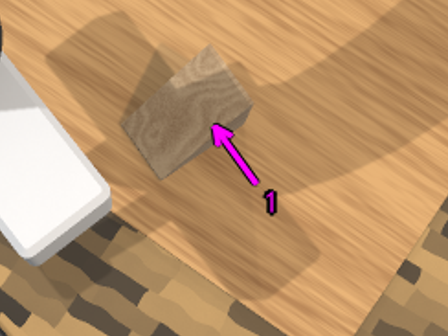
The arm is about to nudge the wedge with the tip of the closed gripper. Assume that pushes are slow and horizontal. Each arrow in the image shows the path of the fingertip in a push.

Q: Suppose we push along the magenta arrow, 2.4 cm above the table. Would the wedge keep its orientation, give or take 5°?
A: Yes.
